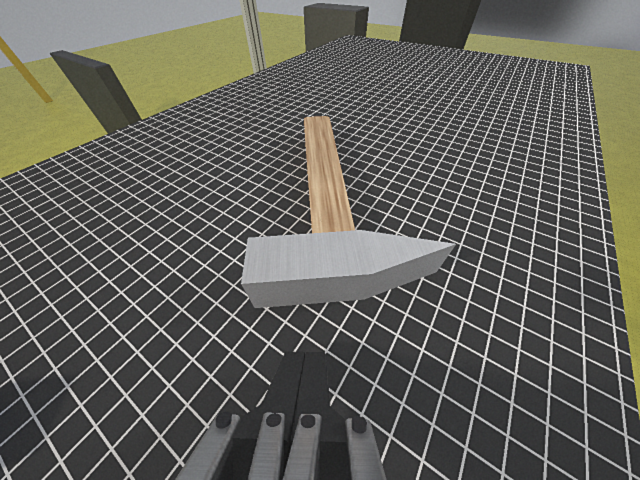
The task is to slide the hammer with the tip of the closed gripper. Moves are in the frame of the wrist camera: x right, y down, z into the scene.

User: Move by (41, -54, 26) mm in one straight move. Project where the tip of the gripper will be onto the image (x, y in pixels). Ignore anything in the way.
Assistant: (375, 257)

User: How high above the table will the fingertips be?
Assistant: 27 mm

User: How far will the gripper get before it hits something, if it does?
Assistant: About 44 mm
